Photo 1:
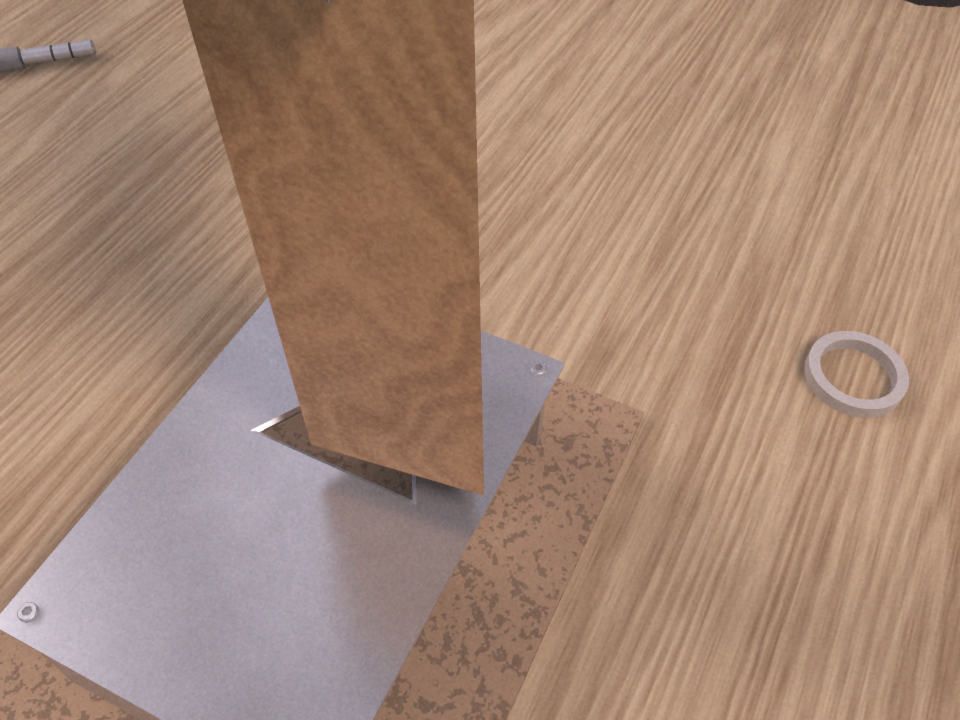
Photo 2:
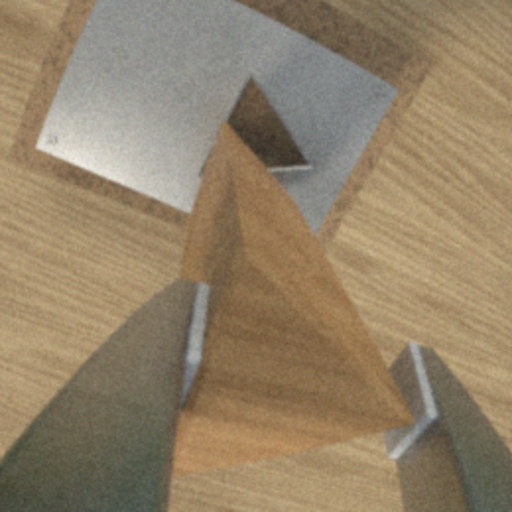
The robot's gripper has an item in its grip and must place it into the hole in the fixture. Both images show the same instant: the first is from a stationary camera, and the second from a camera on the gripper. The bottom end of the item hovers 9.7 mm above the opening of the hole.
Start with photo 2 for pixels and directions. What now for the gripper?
Roll the item 7° clockwise, as seen from its tail end. Shift the item 8.5 mm right and 14.5 mm up in the image. Then slide it straight in.
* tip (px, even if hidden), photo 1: (416, 430)
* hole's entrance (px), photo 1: (360, 424)
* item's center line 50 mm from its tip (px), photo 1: (398, 287)
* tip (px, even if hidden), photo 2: (234, 181)
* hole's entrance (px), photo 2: (254, 139)
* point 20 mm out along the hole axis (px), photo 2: (257, 148)
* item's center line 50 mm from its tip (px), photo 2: (241, 218)
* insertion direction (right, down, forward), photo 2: [-0.16, -0.45, 0.88]
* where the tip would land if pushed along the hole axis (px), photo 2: (234, 175)
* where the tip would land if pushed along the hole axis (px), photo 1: (417, 451)

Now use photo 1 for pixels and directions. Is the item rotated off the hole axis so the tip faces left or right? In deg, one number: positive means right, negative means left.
2

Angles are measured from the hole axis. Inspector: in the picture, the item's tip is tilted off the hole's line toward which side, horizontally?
Right
